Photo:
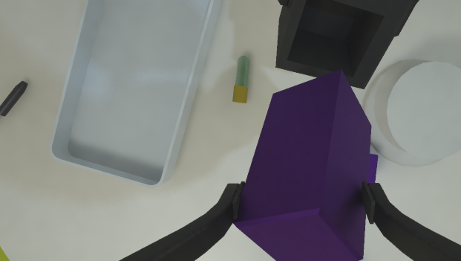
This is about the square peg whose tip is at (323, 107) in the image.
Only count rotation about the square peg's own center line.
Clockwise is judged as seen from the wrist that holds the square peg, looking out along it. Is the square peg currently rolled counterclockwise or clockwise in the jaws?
counterclockwise
